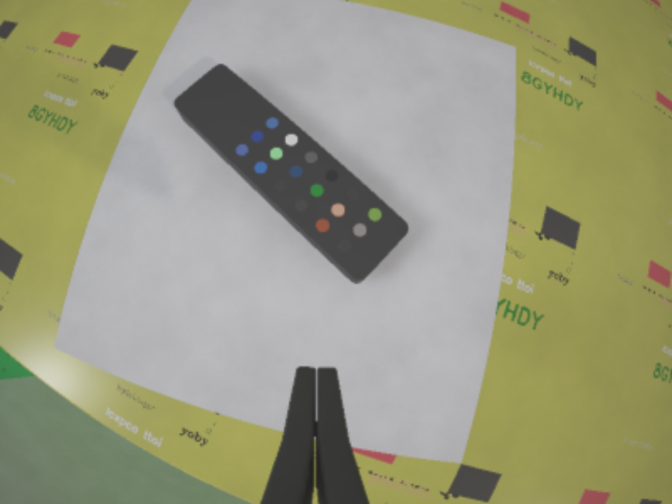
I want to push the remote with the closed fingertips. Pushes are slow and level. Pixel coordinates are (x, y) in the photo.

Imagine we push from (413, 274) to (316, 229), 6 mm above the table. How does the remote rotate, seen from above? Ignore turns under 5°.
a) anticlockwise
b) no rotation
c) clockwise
c
